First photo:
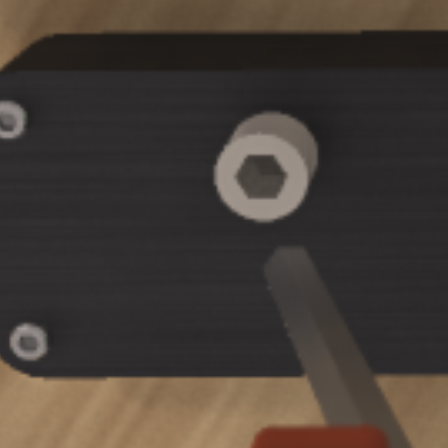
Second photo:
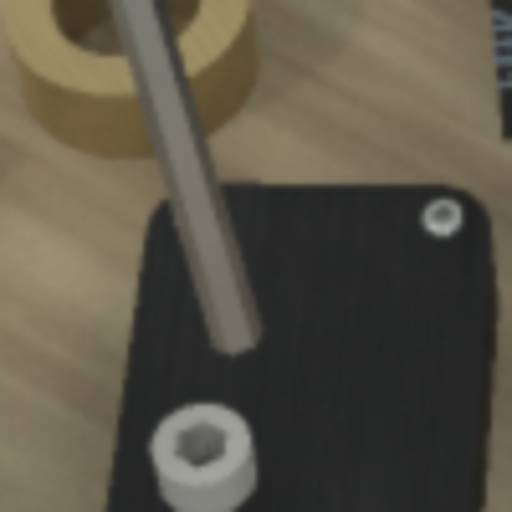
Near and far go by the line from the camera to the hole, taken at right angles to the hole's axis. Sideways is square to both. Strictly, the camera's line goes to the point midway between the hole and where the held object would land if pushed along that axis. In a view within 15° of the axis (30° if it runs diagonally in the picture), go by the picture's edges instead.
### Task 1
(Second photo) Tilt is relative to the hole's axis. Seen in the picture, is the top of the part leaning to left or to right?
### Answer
left
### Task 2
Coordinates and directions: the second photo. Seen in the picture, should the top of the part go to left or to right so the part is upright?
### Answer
right
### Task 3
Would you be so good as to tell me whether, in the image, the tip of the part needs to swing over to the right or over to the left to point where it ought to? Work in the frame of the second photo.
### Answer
It needs to swing 5° over to the left.
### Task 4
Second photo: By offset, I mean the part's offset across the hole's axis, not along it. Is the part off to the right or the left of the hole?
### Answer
It's off to the right.
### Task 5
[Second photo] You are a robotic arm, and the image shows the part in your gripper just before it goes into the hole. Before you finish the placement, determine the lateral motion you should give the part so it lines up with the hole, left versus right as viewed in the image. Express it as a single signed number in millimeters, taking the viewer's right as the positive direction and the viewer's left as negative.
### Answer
-6.0 mm
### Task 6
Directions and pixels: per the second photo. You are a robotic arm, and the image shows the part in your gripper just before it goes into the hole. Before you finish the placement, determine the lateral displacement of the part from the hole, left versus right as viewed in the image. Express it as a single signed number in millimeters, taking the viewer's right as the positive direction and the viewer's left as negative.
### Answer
+6.0 mm
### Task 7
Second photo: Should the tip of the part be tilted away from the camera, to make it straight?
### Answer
Yes
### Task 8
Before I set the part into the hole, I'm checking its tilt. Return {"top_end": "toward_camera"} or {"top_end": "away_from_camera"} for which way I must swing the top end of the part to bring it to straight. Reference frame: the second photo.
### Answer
{"top_end": "toward_camera"}
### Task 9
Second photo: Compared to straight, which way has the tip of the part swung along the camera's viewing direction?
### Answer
Toward the camera
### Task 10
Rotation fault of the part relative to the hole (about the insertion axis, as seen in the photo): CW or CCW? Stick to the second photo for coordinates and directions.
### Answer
CW
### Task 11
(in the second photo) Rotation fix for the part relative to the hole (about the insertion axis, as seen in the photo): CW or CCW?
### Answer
CCW
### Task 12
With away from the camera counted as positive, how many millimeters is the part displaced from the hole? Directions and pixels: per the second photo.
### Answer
3.6 mm
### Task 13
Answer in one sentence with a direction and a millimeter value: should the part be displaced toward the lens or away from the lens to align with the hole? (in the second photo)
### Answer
It should be displaced 3.6 mm toward the lens.
